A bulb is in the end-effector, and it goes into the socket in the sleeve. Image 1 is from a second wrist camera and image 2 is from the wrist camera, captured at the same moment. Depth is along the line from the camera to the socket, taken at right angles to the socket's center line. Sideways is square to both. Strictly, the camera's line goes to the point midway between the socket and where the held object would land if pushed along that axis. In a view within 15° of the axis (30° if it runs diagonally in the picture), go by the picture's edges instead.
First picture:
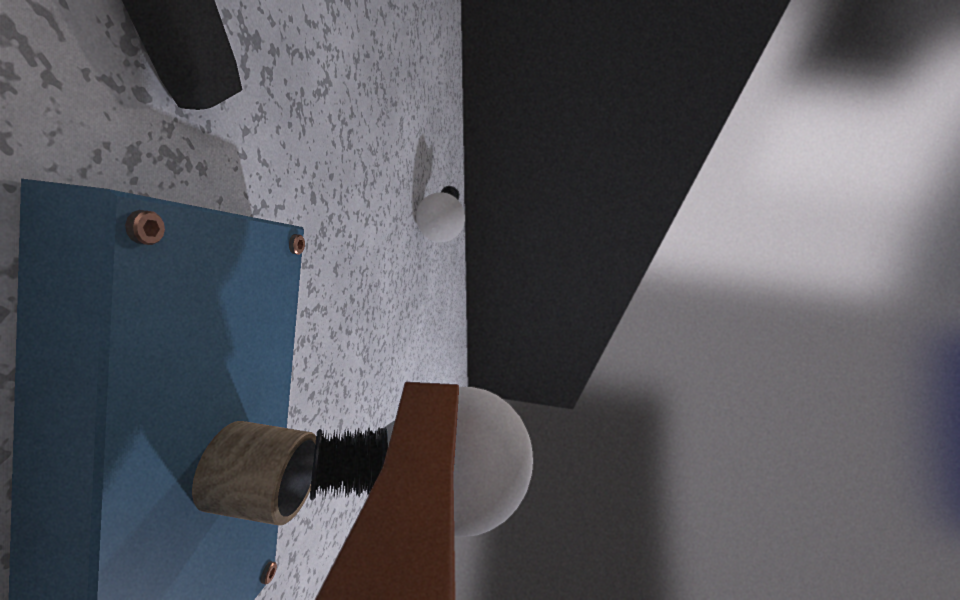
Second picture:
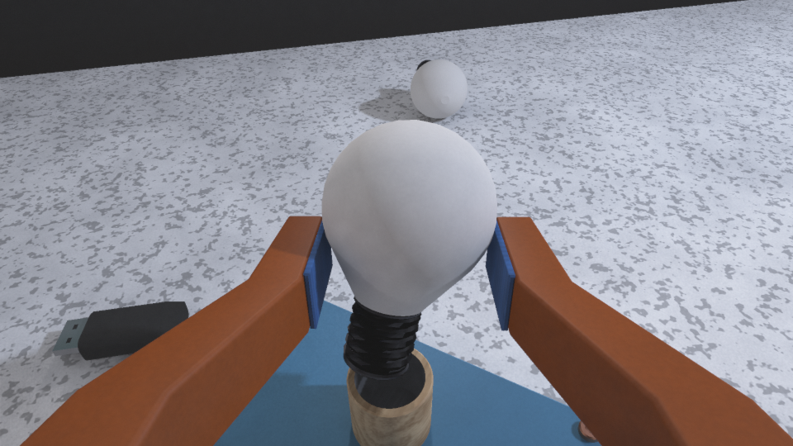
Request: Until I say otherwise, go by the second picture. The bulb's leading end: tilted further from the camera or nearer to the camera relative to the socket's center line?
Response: Nearer
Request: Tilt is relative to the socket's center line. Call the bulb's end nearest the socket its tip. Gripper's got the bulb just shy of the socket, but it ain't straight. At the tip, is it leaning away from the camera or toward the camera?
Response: Toward
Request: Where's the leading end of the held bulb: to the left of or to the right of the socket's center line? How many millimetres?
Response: 3 mm left
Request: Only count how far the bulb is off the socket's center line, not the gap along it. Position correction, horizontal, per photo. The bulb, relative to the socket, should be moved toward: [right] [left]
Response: Right
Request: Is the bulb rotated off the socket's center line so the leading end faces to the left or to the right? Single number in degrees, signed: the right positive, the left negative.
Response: -14
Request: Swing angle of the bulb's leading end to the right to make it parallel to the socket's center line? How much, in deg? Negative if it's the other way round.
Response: 14
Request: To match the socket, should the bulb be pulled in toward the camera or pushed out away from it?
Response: Pulled in
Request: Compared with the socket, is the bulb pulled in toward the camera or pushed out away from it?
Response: Pushed out
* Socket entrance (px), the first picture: [299, 476]
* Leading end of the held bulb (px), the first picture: [313, 463]
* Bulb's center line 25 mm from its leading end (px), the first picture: [413, 459]
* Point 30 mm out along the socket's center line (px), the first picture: [416, 496]
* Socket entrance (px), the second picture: [389, 376]
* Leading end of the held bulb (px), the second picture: [375, 361]
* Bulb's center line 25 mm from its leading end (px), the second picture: [396, 267]
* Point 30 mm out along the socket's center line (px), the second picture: [386, 288]
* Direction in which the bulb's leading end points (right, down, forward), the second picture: [-0.20, 0.95, 0.26]
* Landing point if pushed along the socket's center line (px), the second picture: [376, 369]
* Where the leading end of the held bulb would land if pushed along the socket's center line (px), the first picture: [300, 461]
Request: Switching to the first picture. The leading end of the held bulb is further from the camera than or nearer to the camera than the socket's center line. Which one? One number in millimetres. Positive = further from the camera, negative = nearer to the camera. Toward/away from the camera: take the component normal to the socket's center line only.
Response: -2
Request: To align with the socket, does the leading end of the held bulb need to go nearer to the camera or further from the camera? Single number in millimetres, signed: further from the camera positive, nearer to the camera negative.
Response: 2
